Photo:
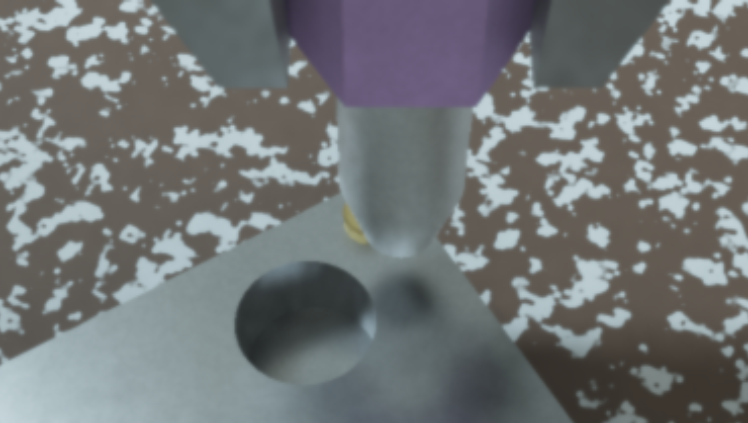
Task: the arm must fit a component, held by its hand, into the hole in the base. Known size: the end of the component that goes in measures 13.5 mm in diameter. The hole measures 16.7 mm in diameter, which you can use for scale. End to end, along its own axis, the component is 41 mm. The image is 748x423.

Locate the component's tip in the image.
[400, 228]

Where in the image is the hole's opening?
[305, 321]

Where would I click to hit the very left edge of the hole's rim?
[234, 327]

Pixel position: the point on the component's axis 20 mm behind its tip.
[405, 95]

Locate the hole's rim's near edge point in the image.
[309, 384]

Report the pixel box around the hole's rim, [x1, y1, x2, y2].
[234, 261, 375, 384]

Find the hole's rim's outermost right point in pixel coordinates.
[376, 315]

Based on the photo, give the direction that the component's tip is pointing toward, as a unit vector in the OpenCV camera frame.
[-0.03, 0.45, 0.89]

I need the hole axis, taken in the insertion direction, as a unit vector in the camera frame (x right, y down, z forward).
[0.00, 0.37, 0.93]

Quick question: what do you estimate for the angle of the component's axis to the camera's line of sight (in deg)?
39

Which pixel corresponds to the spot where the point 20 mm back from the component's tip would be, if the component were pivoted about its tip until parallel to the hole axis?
[398, 109]

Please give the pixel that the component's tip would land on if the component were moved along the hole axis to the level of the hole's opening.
[400, 266]

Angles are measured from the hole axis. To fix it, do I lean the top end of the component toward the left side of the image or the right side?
Left side

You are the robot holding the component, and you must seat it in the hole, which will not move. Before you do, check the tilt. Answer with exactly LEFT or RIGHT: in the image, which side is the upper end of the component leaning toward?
RIGHT

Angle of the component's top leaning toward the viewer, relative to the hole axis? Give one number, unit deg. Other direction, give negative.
-5

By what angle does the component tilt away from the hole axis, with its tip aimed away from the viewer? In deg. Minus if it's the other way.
-5

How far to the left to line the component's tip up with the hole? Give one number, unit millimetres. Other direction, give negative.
11.8

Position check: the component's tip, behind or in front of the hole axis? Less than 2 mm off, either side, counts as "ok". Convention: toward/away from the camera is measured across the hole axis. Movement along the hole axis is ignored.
Behind

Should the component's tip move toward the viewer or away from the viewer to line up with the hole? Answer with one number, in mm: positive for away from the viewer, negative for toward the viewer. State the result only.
-6.5
